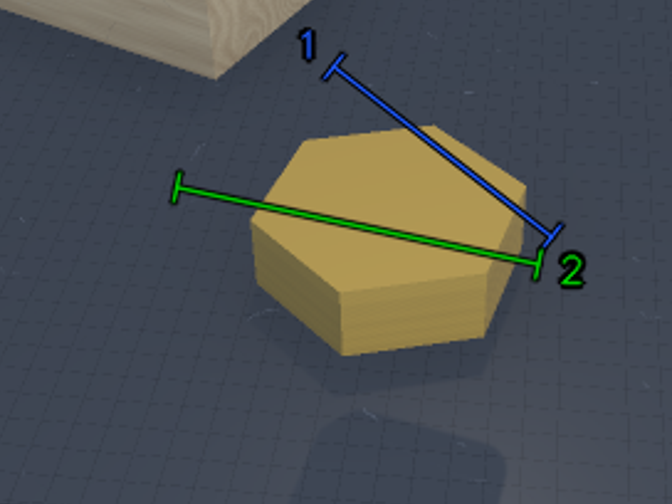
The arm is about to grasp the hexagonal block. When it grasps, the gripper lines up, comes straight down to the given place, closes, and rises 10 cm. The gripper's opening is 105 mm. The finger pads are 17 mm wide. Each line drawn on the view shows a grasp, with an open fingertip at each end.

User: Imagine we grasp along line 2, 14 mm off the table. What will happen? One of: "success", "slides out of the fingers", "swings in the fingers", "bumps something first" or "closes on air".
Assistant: success
